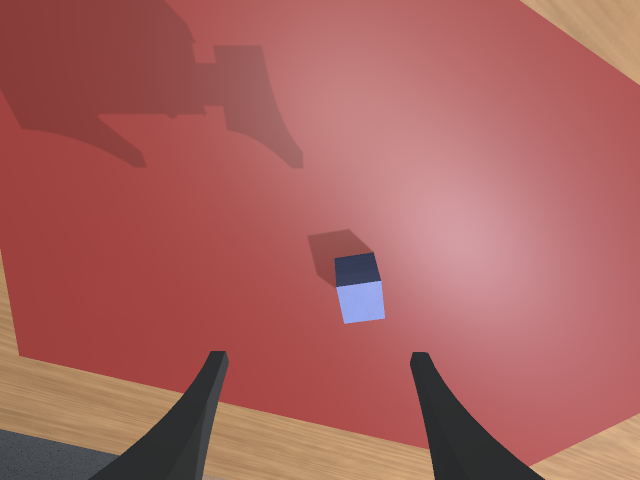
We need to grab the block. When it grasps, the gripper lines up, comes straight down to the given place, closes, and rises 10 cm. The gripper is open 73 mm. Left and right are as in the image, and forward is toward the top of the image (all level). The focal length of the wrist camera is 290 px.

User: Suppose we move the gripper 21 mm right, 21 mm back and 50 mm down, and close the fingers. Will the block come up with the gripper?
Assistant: No.
